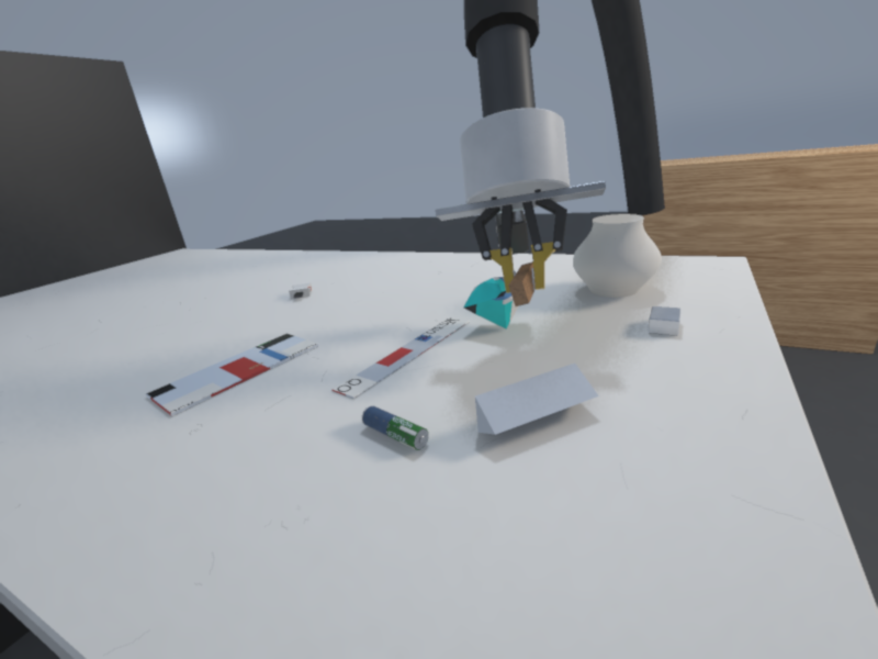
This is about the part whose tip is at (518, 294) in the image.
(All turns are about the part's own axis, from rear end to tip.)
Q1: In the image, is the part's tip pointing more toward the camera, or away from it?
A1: toward
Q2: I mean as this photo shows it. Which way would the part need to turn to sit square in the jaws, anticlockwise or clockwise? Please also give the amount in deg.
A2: clockwise, 10.2°
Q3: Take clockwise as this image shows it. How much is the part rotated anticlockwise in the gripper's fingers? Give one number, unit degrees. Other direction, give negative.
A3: +10.2
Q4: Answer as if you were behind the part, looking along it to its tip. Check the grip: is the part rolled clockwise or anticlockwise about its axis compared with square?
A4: clockwise
